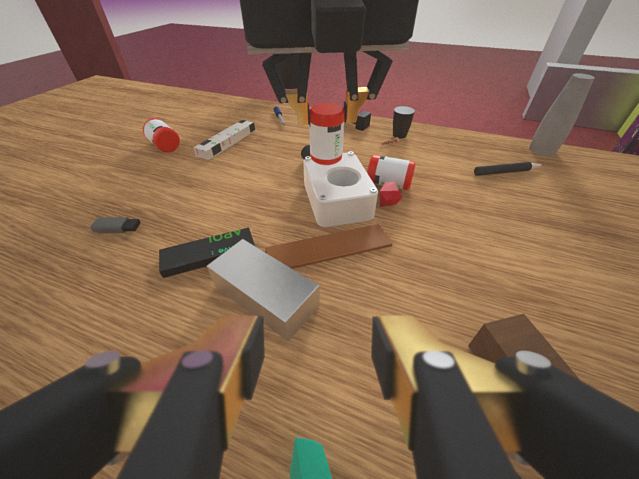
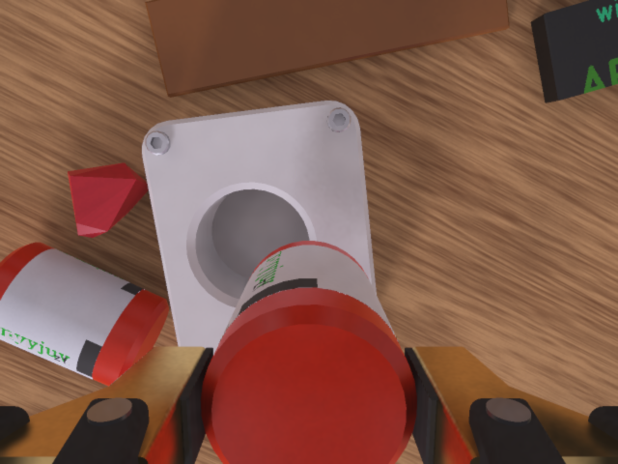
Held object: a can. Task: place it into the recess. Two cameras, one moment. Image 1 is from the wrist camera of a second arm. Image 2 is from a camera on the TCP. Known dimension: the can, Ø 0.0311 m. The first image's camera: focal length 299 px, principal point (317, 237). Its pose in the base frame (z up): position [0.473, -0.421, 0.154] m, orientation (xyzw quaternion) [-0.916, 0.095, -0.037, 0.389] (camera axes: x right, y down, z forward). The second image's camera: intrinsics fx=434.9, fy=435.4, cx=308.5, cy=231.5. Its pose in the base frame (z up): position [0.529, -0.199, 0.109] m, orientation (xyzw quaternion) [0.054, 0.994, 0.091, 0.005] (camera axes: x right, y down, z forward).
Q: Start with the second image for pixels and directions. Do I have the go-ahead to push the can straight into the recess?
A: Not yet. Move the can 17.8 mm left and 5.7 mm to the near side. Then push it straight in.
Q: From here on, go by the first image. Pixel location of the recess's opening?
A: (343, 176)
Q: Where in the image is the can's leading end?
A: (326, 158)
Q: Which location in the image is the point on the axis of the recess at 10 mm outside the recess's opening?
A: (343, 167)
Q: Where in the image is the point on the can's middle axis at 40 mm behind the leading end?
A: (326, 117)
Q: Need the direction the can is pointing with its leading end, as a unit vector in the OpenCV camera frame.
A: [0.01, 0.72, 0.69]
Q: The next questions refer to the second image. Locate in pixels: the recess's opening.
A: (251, 248)
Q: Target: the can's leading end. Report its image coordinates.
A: (309, 300)
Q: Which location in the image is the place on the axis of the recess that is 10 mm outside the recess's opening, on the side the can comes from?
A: (246, 256)
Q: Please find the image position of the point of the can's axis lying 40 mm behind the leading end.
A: (309, 386)
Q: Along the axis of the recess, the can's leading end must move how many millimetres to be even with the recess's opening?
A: 15.1 mm
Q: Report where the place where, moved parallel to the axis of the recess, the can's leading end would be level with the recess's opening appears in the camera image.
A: (309, 282)
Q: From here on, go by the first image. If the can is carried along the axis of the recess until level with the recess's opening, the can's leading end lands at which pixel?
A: (326, 171)
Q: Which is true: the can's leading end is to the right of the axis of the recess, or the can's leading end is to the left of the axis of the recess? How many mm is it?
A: Left, 17.2 mm
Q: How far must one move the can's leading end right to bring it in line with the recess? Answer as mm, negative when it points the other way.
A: +17.2
